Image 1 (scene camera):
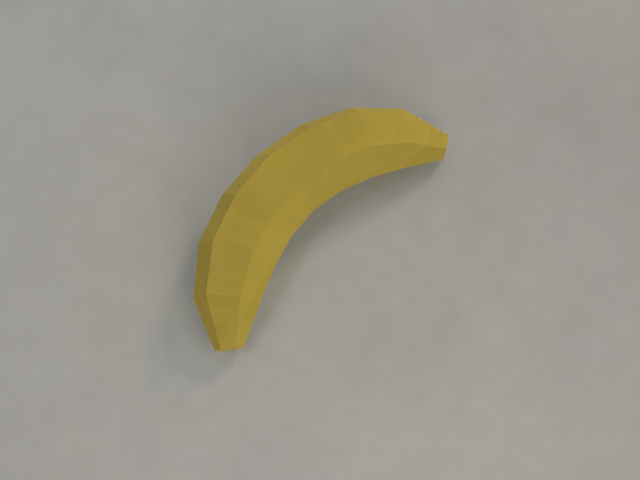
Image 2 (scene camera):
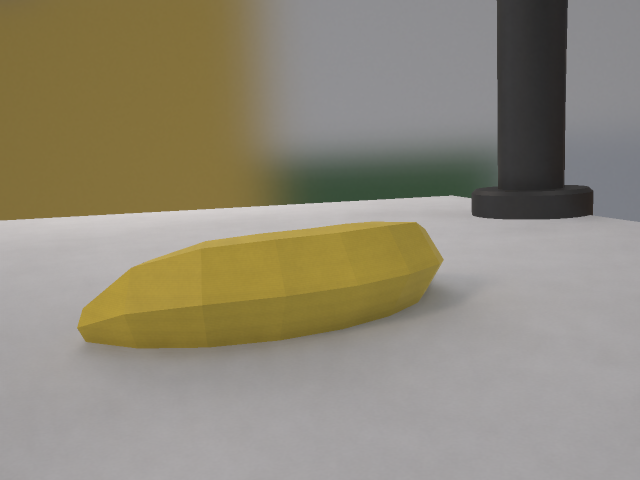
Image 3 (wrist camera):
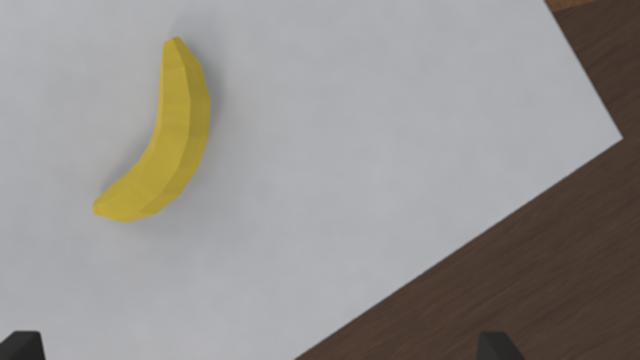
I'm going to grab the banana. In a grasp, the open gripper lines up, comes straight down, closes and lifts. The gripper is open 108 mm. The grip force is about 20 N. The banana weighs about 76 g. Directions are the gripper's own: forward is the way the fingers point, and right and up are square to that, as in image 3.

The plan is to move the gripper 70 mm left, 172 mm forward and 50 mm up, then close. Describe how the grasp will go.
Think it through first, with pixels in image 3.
Open fingertips: (97, 97) and (268, 99)
Their height above the table: 11 mm
Way in: clear.
The fingers overlap it by 17 mm from their tips.
Width at the pads: 32 mm
Once gripped, the pads press on it about 5° from head-on.
Weight: about 76 g
Center of mass: (163, 149), 36 mm horizontally from the middle of where it's gripped
The pads can hold that.
Answer: It's held firmly, and lifts cleanly.

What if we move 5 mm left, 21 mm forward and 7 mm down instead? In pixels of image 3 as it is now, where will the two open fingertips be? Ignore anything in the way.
(79, 319) and (431, 320)

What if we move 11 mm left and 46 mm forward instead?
(98, 261) and (396, 262)

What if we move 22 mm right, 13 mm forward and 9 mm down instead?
(157, 341) and (530, 341)

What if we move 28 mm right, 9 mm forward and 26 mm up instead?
(161, 234) and (579, 236)
